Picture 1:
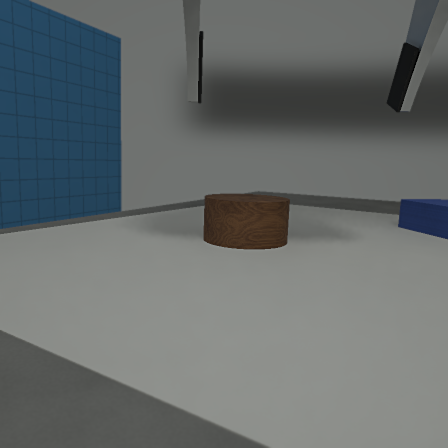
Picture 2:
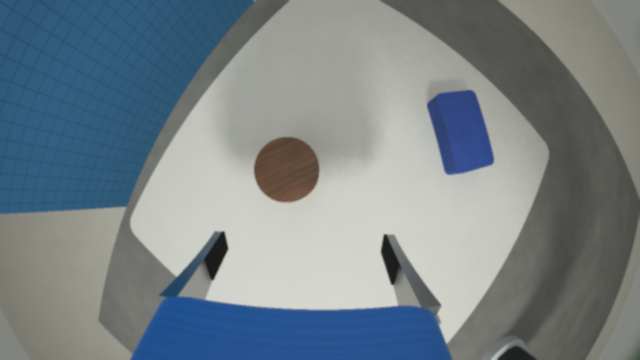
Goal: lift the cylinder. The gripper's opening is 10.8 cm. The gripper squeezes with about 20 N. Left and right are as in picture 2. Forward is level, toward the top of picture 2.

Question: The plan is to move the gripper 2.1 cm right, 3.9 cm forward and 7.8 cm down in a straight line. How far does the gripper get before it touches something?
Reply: About 6.9 cm
